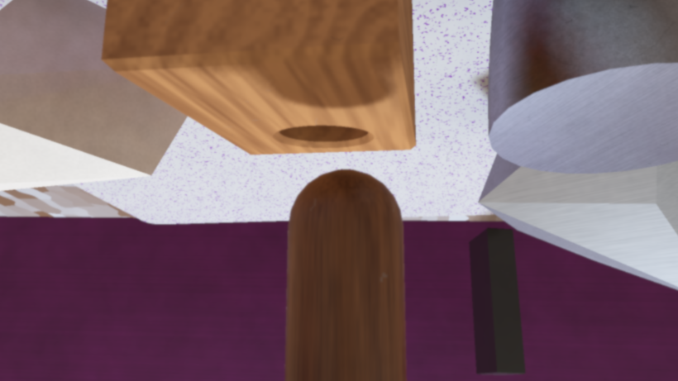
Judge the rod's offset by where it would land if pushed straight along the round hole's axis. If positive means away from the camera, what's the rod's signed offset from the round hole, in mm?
-25.6 mm
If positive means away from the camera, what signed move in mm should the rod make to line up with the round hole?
+25.6 mm
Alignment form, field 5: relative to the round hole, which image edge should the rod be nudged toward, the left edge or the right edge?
Left edge
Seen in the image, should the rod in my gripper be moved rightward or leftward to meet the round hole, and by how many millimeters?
Leftward, 4.2 mm
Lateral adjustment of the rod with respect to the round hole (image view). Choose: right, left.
Left
